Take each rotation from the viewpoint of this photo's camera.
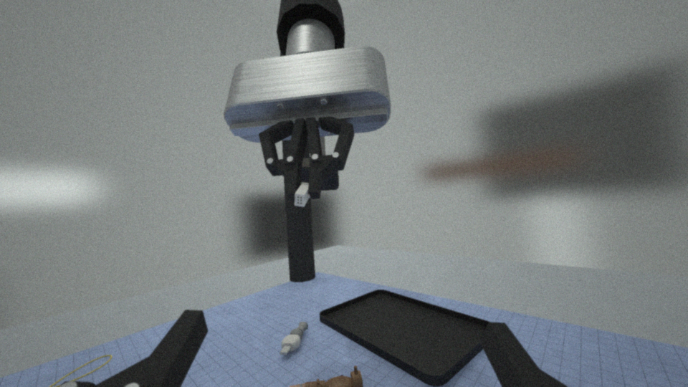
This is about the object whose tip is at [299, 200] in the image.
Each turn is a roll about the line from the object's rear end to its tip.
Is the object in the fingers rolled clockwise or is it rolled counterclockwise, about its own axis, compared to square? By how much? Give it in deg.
12 degrees clockwise
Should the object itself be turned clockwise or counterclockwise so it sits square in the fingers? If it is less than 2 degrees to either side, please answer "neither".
counterclockwise
